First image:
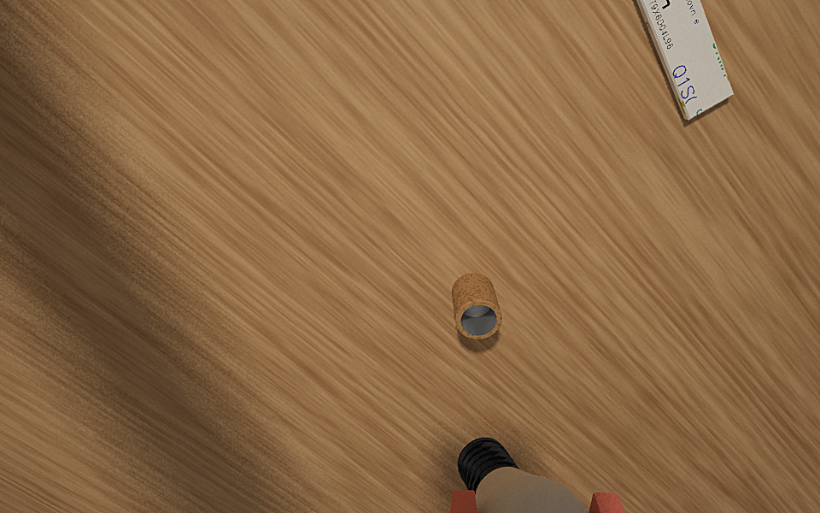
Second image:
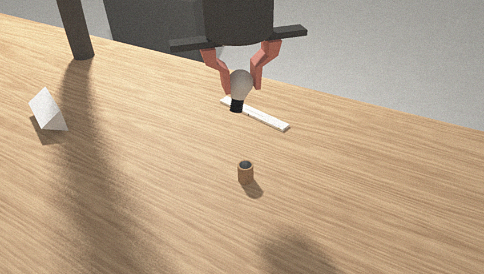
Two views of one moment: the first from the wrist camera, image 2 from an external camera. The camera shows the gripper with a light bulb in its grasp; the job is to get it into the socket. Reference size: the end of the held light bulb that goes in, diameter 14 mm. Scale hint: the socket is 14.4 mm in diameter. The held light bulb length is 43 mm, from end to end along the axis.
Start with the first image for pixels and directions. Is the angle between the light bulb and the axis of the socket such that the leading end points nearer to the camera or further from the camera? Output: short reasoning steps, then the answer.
Leading end at (480, 459)
10 mm back along its center line: (495, 482)
If it were straight, that would be at (485, 490)
The difference has a component of 4.8 px nearer to the camera
At about 2.84 px/mm, that's 4.8 / 2.84 = 1.7 mm
Its back end leans asin(1.7 / 10) = 10° that way, so its leading end points further from the camera
Final answer: further
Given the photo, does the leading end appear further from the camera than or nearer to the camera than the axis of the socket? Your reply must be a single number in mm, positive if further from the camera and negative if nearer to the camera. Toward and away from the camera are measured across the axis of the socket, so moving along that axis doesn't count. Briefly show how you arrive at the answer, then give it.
The first image: leading end at (480, 459), socket at (478, 320)
The second image: leading end at (235, 111), socket at (245, 164)
Let g be the gap along the axis, d the offset away from the first image's camera, and s the offset to the right in the first image
s ≈ -7.2 mm
In the first image it looks 36.2 mm out along the axis: 0.55 g + 0.84 d + 0.03 s = 36.2
In the second image it looks 54.7 mm out along the axis: 0.74 g - 0.6 d + 0.3 s = 54.7
Solving: g = 73.2 mm, d = -4.5 mm
Final answer: -4.5
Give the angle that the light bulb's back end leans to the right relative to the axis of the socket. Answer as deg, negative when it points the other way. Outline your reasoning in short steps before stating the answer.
Leading end at (480, 459)
10 mm back along its center line: (495, 482)
If it were straight, that would be at (485, 490)
The difference has a component of 11.6 px to the right
At about 4.01 px/mm, that's 11.6 / 4.01 = 2.9 mm
Its back end leans asin(2.9 / 10) = 17° that way, so its leading end points to the left
Final answer: 17
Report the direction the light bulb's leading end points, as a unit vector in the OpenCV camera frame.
[-0.24, -0.21, 0.95]
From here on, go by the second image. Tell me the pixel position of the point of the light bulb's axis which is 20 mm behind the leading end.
(238, 92)
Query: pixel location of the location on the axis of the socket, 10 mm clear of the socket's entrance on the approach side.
(245, 158)
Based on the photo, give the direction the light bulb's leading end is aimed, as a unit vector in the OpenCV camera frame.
[-0.16, 0.93, 0.34]
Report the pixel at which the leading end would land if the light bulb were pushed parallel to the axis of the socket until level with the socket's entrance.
(238, 164)
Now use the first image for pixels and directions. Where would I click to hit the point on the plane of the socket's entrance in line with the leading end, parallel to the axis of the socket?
(459, 314)
